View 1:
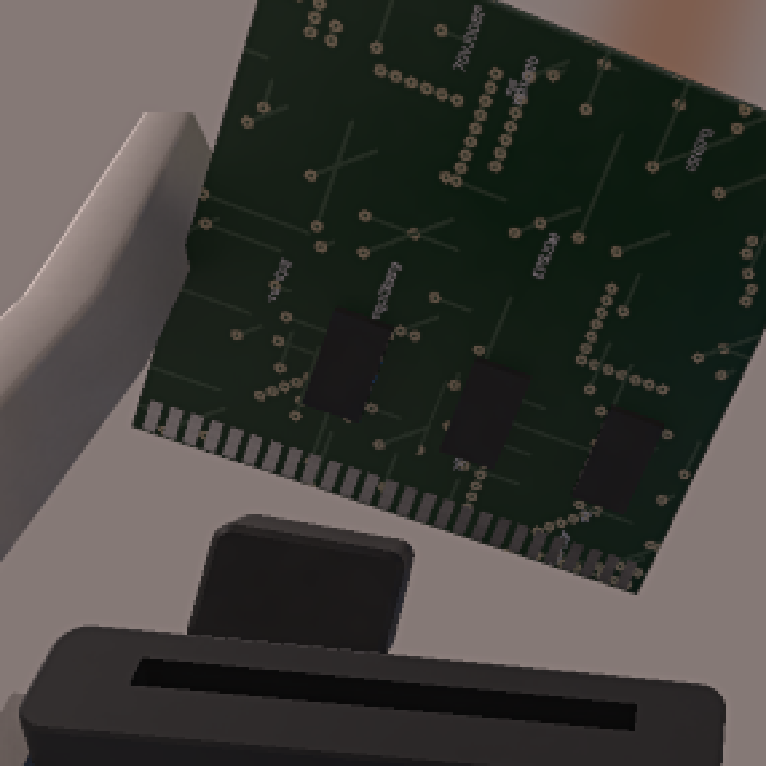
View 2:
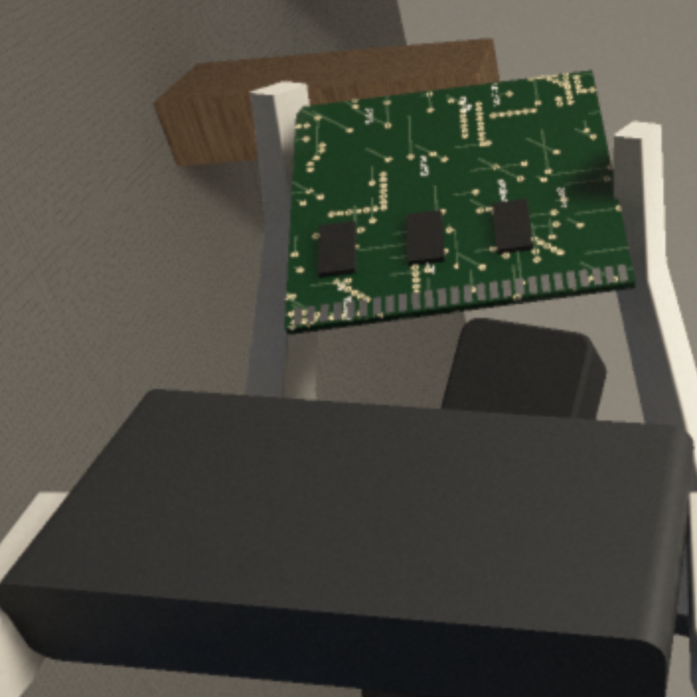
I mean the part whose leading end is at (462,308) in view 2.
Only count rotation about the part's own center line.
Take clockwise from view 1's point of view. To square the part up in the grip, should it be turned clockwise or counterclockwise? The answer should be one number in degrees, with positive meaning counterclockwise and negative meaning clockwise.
-3
